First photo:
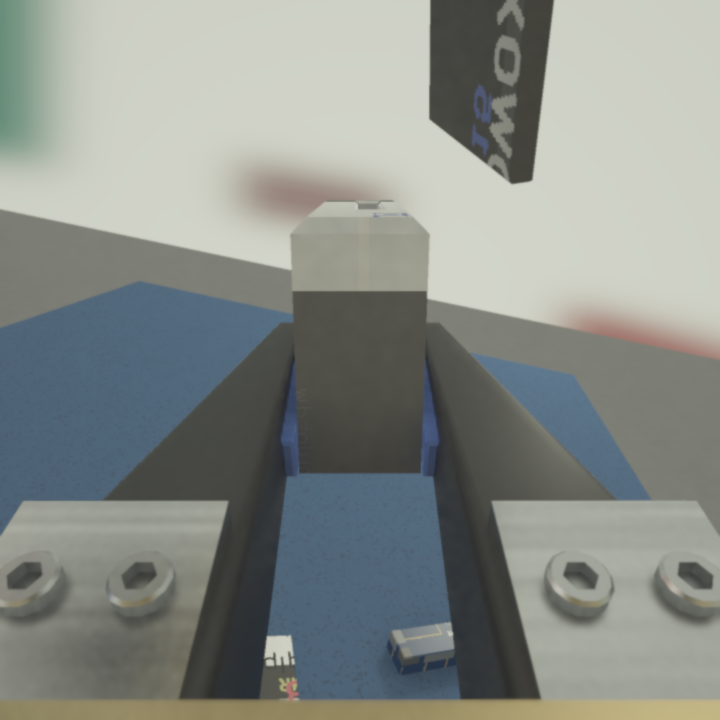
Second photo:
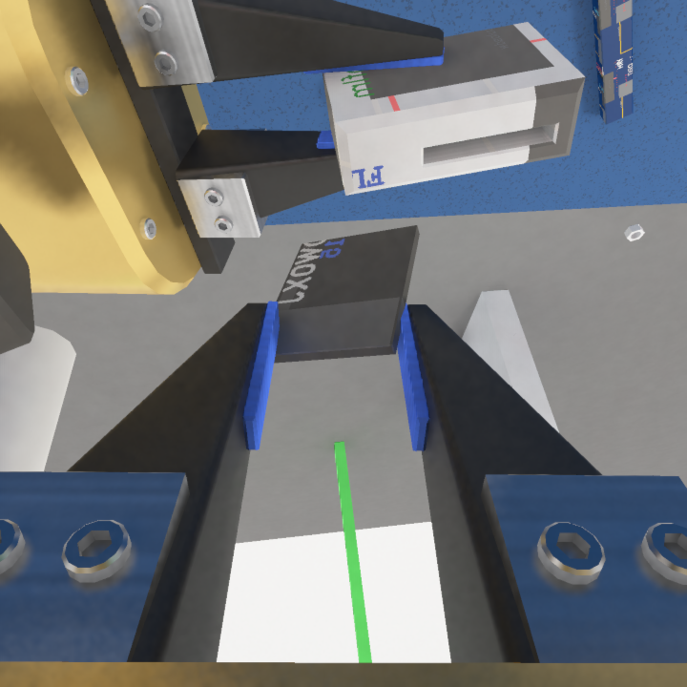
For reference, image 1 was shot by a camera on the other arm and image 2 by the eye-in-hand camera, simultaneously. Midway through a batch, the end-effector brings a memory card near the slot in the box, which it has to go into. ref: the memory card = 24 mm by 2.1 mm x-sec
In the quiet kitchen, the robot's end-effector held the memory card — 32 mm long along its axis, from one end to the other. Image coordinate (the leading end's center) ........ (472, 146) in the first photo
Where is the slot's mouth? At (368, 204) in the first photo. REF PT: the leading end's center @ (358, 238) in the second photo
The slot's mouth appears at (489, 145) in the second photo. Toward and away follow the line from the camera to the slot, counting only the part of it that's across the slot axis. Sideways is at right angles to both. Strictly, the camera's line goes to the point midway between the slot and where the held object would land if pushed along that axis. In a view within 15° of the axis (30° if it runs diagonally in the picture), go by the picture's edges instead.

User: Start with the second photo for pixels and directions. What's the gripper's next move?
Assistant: Tilt the memory card's back end 17° to the right and 9° away from the viewer, pivoting on its leading end. Turn it 11° clockwise, as seen from its back end. Move the memory card 29.3 mm to the right and 1.9 mm toward the viewer. Then guide it straight in.
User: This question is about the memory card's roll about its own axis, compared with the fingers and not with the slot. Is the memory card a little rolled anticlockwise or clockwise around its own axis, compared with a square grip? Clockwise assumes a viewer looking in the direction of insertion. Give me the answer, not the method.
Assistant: anticlockwise
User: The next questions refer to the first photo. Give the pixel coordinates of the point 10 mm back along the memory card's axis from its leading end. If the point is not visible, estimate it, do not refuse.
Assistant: (478, 40)
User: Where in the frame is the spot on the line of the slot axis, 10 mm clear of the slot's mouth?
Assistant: (369, 136)
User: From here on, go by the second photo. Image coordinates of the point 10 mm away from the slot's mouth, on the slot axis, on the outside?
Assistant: (506, 172)
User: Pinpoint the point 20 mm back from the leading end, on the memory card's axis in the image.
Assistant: (336, 305)
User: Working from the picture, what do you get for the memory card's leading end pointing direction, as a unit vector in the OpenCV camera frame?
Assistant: [0.21, -0.71, 0.68]
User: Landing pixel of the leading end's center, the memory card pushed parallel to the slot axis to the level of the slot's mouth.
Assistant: (353, 217)
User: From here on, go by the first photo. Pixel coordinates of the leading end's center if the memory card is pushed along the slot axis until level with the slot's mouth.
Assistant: (468, 217)
